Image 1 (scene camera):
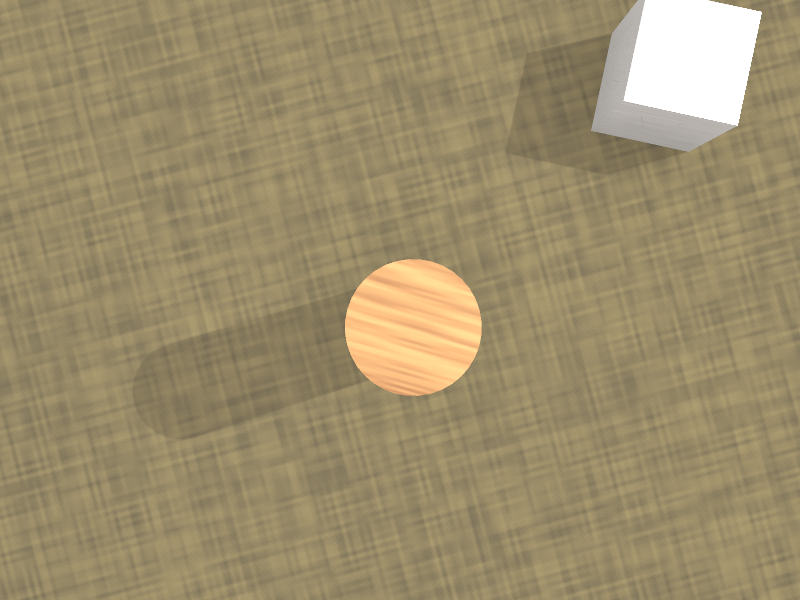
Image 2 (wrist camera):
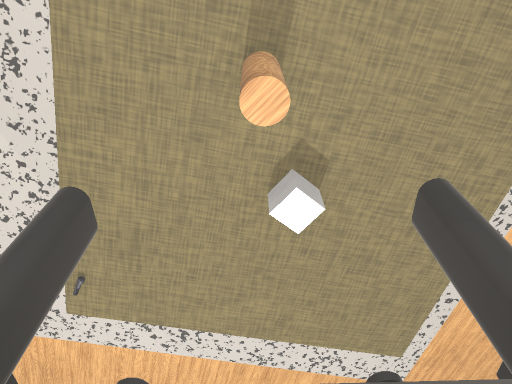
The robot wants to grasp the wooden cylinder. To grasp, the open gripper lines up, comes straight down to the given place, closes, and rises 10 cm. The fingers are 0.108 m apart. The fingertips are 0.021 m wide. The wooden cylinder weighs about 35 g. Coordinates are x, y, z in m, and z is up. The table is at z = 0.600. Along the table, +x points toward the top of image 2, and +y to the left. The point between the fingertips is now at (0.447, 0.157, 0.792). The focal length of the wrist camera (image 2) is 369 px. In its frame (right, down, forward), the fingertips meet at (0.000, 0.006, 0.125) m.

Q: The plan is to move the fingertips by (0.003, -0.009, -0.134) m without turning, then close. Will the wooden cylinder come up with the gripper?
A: Yes.

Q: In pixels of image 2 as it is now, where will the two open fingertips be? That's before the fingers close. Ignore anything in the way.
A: (182, 93) and (349, 90)

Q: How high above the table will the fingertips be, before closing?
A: 0.058 m

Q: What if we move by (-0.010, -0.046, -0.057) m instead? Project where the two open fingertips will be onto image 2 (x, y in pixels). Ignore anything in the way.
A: (237, 163) and (458, 158)

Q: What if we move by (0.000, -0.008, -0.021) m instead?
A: (133, 182) and (412, 176)

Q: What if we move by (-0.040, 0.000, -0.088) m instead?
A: (162, 187) and (343, 183)

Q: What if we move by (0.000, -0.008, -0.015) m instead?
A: (131, 189) and (420, 183)

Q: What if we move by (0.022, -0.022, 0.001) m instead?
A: (151, 153) and (503, 145)

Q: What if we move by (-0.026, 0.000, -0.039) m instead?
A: (137, 213) and (369, 207)
